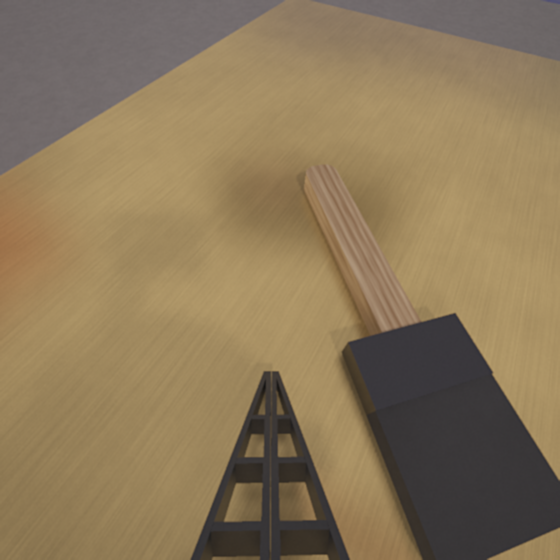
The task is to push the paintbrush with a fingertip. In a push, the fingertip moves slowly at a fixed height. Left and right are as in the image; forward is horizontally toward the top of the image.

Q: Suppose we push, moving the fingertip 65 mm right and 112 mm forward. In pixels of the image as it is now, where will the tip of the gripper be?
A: (383, 183)

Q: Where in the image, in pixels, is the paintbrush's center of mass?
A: (399, 336)

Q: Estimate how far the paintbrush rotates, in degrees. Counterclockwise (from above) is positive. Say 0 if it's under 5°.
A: -23

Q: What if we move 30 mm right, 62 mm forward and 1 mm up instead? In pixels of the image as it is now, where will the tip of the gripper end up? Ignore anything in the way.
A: (333, 249)
